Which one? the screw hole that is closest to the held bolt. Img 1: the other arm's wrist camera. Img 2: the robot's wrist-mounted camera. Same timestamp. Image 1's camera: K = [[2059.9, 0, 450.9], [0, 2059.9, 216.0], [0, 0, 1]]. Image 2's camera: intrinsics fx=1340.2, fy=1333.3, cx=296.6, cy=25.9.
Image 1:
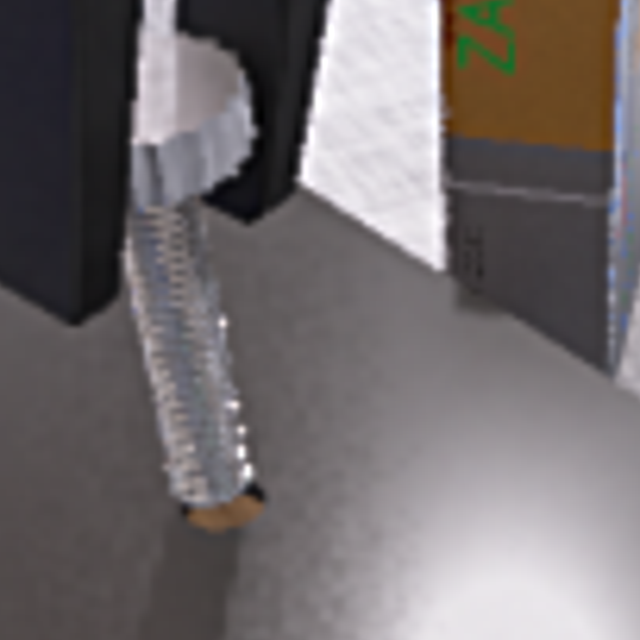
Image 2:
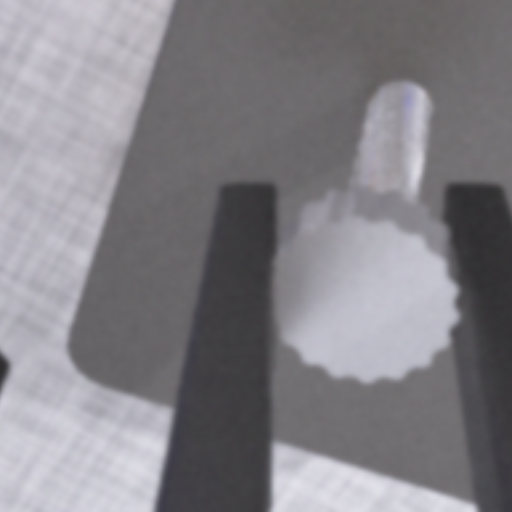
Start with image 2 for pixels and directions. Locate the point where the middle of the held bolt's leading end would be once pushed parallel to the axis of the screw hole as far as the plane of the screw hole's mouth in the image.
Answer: (400,101)
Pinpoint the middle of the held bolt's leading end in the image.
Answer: (400,107)
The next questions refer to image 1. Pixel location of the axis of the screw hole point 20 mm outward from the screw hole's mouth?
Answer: (192,275)
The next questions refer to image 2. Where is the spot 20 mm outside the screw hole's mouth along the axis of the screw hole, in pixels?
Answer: (403,200)
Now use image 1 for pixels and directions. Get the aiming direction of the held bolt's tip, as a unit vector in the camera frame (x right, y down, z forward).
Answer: [0.08, 0.82, 0.57]
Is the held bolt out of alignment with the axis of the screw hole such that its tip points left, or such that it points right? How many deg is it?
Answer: right, 2.0°
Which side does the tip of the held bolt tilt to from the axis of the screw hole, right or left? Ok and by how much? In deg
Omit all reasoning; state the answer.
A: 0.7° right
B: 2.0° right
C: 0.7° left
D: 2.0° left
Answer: B
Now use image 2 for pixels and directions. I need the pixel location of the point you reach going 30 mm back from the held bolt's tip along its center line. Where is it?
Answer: (368,267)
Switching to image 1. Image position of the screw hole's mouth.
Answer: (224,503)
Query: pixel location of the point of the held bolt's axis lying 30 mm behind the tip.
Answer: (147,150)
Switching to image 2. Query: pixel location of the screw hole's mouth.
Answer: (400,111)
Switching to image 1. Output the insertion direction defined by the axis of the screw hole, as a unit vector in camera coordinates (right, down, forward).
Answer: [0.06, 0.87, 0.49]
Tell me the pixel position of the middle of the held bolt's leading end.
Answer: (211,482)
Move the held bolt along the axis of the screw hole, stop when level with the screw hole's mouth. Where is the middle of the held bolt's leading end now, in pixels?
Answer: (213,498)
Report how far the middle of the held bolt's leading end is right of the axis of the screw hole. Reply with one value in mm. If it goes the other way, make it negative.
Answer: -0.8
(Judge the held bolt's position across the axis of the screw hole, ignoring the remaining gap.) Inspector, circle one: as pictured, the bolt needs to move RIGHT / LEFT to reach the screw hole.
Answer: Right
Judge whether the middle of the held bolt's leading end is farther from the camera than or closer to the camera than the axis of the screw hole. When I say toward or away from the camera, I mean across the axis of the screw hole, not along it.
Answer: farther
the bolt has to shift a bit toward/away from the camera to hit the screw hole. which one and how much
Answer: toward, 0.8 mm
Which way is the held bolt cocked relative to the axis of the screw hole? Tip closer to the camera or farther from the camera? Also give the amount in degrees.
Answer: farther, 5.6°
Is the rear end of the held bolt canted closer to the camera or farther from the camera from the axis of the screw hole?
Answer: closer
